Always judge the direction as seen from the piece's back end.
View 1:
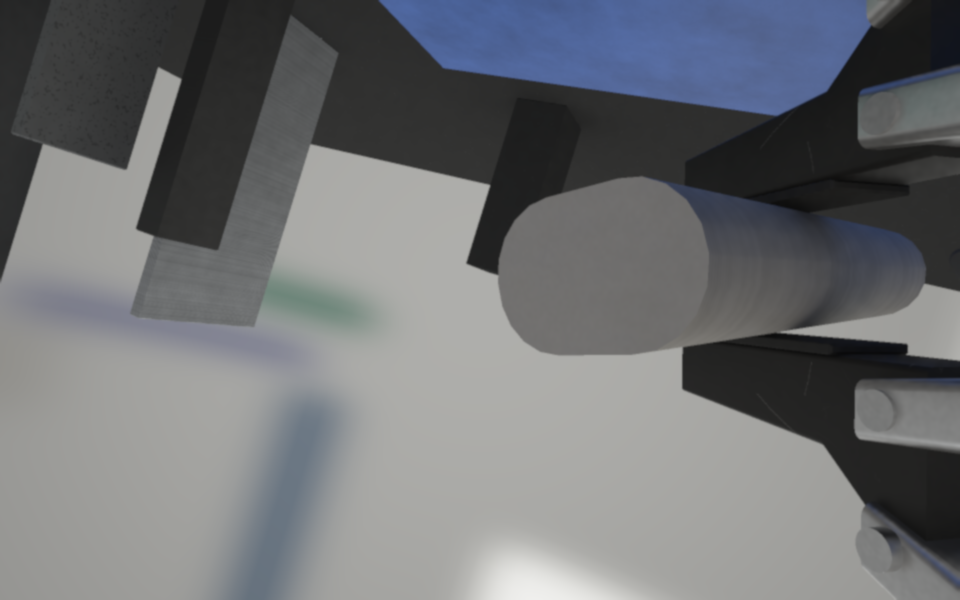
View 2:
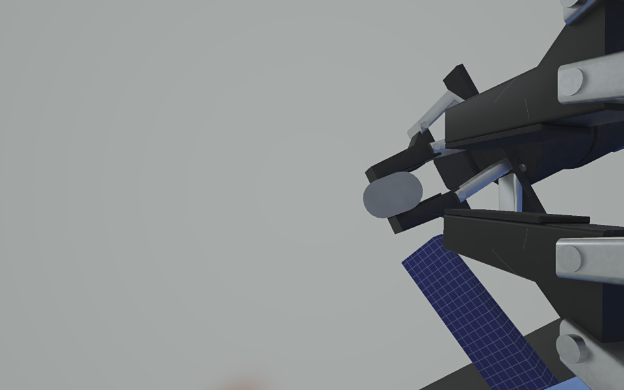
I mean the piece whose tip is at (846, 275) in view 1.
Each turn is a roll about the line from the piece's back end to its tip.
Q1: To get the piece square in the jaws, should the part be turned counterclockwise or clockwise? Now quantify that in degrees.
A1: clockwise, 5.3 deg
